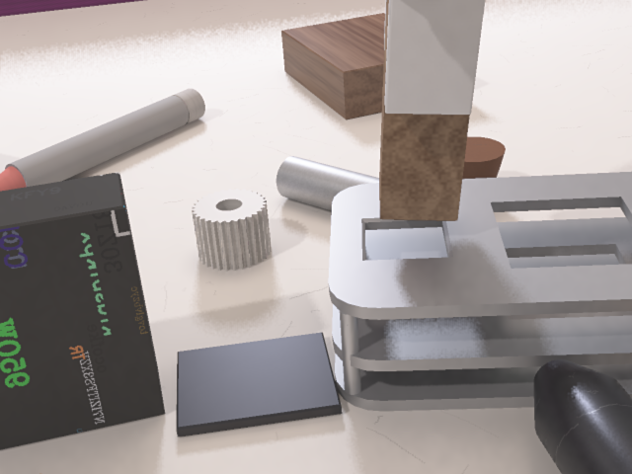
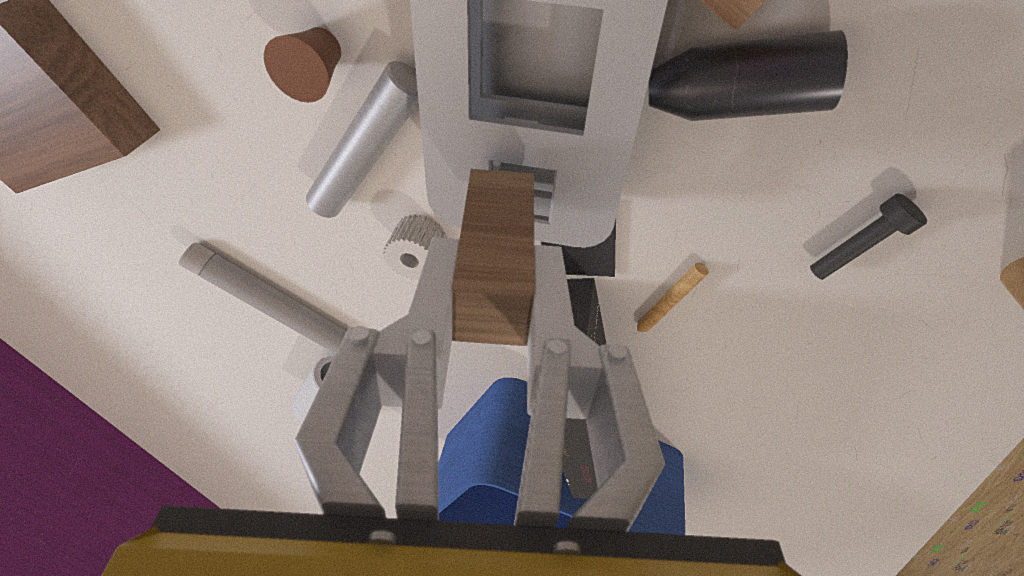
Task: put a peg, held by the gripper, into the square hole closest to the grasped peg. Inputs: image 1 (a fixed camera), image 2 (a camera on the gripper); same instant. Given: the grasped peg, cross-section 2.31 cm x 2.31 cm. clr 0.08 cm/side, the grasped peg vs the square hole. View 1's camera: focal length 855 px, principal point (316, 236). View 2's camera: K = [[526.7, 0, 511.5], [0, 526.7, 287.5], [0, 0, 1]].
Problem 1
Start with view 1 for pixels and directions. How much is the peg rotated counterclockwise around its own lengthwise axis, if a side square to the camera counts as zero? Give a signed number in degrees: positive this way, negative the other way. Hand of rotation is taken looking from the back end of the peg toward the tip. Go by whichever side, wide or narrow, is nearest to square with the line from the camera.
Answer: 5
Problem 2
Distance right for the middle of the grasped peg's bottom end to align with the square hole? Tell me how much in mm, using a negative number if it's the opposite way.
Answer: -4
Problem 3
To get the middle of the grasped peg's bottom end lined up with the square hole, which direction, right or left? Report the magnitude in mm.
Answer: 4 mm left
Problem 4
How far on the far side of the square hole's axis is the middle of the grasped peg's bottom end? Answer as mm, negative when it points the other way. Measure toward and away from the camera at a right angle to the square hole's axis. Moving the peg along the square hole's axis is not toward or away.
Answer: 7
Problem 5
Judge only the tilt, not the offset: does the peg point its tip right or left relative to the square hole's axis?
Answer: left
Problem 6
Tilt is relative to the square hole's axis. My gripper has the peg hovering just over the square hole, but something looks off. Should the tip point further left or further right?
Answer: Further right.
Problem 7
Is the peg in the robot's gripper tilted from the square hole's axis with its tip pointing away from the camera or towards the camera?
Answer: away
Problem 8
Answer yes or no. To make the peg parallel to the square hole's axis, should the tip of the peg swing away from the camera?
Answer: no
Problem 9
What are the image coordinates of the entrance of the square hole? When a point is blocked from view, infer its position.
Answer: (405, 236)
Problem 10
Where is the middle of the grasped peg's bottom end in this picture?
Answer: (416, 200)
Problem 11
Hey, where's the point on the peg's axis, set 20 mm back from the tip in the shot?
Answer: (421, 145)
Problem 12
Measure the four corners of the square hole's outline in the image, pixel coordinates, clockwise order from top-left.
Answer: (364, 219), (442, 216), (449, 255), (365, 258)
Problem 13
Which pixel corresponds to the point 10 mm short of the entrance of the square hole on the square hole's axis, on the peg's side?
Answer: (404, 207)
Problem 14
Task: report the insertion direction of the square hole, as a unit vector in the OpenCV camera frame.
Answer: [0.07, 0.87, 0.48]
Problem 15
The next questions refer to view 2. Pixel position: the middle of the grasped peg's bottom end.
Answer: (500, 196)
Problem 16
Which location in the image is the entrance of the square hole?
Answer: (520, 193)
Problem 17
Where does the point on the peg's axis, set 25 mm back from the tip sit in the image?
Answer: (497, 235)
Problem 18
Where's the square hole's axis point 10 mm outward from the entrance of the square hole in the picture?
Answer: (516, 208)
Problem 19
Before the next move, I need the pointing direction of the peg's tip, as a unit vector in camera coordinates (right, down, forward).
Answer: [0.02, -0.68, 0.73]
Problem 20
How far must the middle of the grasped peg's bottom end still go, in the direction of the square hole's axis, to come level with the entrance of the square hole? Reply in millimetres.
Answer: 9 mm
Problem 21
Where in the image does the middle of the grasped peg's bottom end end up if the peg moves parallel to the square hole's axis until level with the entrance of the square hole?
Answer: (505, 182)
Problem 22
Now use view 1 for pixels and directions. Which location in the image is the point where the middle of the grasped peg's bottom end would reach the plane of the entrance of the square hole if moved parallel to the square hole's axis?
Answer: (417, 226)
